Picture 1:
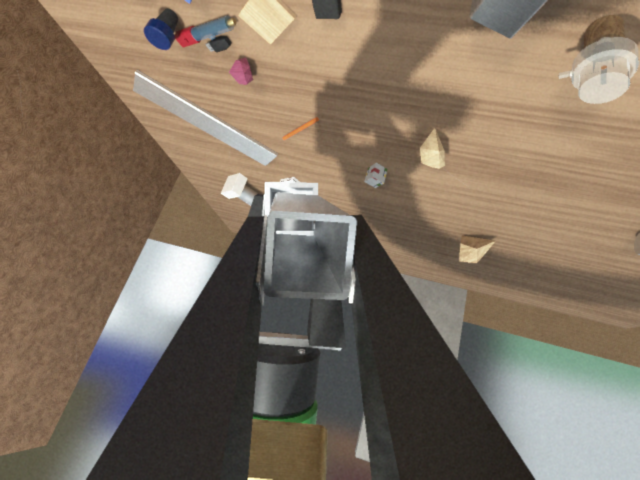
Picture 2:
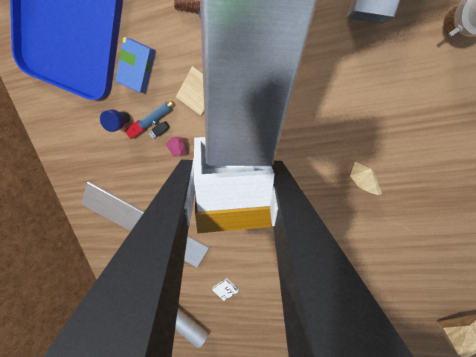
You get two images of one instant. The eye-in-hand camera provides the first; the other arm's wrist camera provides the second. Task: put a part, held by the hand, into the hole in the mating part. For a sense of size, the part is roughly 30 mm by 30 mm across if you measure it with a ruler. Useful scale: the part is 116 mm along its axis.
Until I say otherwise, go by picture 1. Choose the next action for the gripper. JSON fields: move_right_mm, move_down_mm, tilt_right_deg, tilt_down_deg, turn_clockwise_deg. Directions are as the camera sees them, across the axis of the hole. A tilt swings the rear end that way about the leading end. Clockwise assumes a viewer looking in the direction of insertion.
{"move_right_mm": -3.3, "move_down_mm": -5.9, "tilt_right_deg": -2, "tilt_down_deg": -12, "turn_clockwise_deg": -4}
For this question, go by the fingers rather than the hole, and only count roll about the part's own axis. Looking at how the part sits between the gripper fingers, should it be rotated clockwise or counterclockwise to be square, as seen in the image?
Counterclockwise
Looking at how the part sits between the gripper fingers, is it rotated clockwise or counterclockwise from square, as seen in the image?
Clockwise
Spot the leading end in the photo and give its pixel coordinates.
(296, 216)
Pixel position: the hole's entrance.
(291, 209)
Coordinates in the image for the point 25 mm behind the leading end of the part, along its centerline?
(298, 221)
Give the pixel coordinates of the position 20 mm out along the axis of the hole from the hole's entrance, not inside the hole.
(291, 205)
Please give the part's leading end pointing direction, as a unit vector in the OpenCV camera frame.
[-0.11, -0.19, 0.98]
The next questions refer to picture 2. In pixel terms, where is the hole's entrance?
(230, 154)
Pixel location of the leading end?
(238, 142)
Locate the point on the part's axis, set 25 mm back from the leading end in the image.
(243, 96)
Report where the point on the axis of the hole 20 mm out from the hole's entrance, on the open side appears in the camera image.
(230, 118)
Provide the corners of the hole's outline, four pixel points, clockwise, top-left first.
(200, 140), (254, 137), (266, 170), (201, 174)
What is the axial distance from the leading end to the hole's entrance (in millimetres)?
10.6
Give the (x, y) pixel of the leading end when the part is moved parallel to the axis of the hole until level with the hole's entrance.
(238, 160)
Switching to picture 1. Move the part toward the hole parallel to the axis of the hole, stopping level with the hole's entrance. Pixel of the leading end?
(296, 217)
